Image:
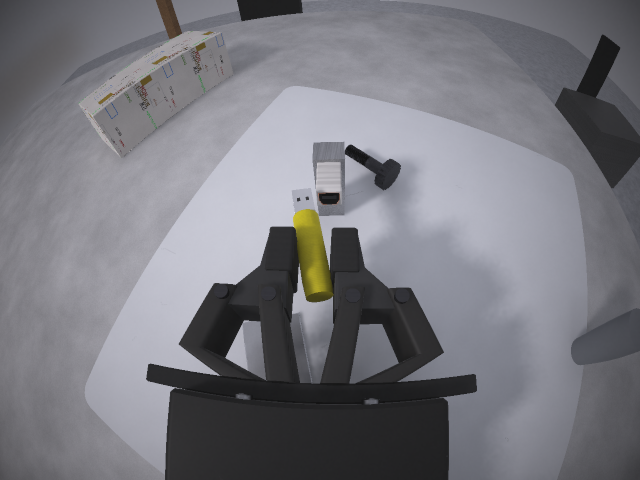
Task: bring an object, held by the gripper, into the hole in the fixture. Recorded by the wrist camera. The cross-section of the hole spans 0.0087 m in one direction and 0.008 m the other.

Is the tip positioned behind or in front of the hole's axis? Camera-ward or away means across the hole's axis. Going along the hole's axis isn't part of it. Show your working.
Tip at (301, 194), hole at (329, 198)
Gap along the axis ≈ 2.1 mm
Pushed straight in, it lands at (301, 190)
Its miss has a component of 7.1 px toward the viewer
Scale that way ≈ 1.44 px/mm
Offset = 7.1 / 1.44 = 4.9 mm
Answer: in front

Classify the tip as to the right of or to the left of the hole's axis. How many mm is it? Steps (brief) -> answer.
Tip at (301, 194), hole at (329, 198)
Gap along the axis ≈ 2.1 mm
Pushed straight in, it lands at (301, 190)
Its miss has a component of 27.5 px to the left
Scale that way ≈ 2.32 px/mm
Offset = 27.5 / 2.32 = 11.9 mm
Answer: 11.9 mm left

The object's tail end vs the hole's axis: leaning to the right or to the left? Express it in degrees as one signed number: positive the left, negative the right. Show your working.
Tip at (301, 194)
30 mm back along its center line: (312, 256)
If it were straight, that would be at (297, 258)
The difference has a component of 15.3 px to the right
At about 2.74 px/mm, that's 15.3 / 2.74 = 5.6 mm
Its tail end leans asin(5.6 / 30) = 11° that way, so its tip points to the left
Answer: -11
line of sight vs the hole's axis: 52°
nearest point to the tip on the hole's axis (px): (329, 202)
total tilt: 11°
